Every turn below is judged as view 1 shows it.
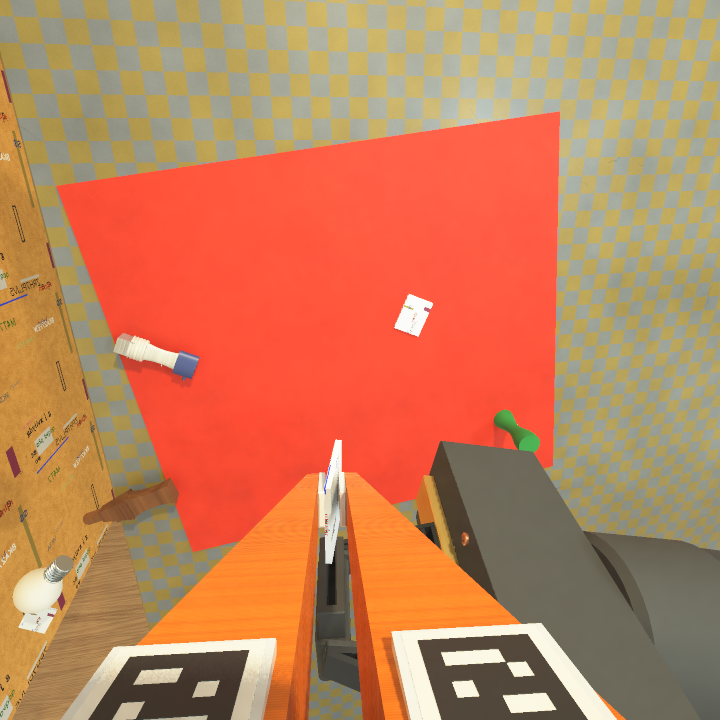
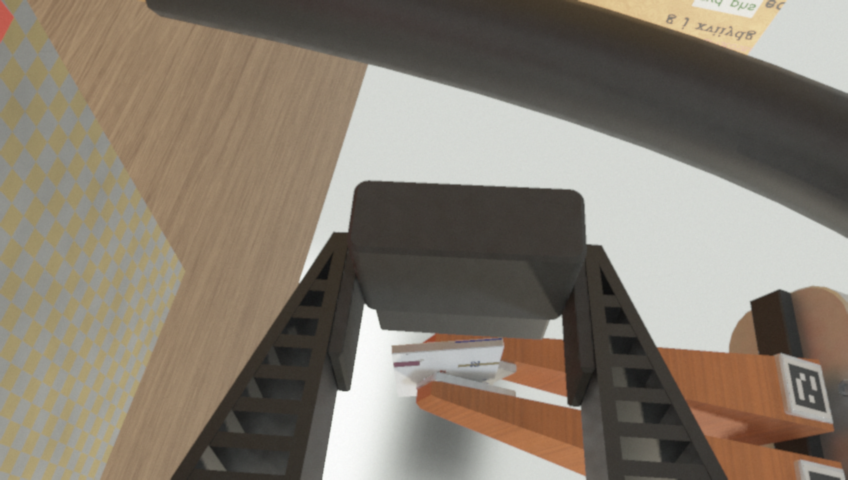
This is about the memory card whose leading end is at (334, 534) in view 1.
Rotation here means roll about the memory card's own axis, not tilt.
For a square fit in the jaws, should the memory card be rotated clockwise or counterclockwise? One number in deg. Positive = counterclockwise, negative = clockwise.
9.3

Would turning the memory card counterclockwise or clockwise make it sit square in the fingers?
Counterclockwise
